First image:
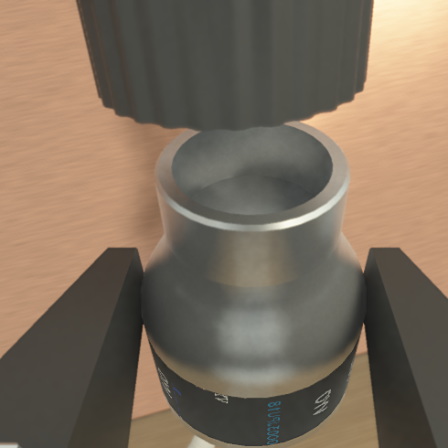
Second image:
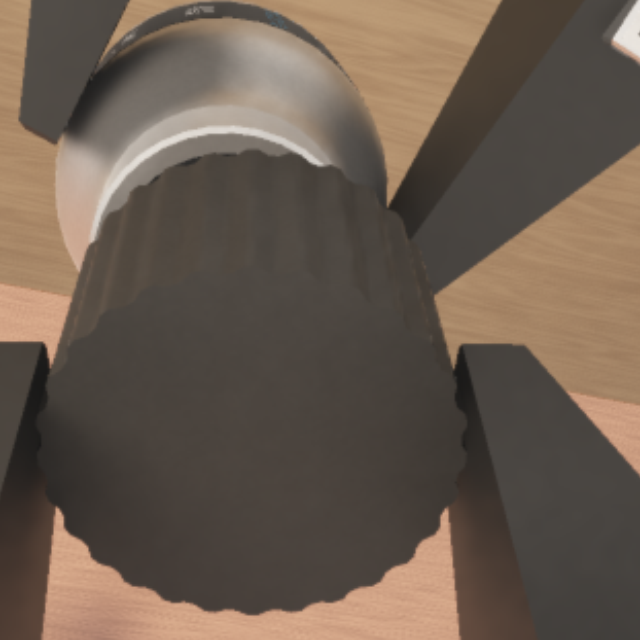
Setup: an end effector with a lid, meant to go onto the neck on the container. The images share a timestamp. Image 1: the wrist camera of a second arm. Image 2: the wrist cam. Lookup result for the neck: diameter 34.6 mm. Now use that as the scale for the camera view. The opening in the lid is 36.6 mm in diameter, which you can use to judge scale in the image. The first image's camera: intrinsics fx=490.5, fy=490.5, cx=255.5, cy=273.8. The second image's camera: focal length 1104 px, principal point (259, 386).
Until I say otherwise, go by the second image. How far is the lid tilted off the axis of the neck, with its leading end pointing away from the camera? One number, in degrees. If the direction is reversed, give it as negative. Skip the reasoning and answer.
-8
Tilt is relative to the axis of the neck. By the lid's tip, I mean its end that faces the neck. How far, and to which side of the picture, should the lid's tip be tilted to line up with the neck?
3° to the left
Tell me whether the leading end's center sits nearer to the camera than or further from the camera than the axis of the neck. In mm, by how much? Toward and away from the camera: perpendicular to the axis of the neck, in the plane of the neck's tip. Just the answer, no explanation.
1 mm further
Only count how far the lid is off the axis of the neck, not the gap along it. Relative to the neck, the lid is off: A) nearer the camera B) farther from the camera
B
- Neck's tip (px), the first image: (252, 162)
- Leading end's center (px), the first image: (232, 78)
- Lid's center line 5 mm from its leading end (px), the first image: (230, 43)
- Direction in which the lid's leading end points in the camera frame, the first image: [0.04, 0.78, 0.63]
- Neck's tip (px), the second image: (226, 265)
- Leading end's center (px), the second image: (253, 318)
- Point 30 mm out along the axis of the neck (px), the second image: (231, 361)
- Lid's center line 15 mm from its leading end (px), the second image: (252, 391)
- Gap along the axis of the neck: 15 mm
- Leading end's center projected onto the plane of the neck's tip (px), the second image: (248, 273)
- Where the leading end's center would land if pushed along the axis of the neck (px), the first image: (235, 164)
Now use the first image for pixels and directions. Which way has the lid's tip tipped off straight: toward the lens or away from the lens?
Toward the lens, by 9°.
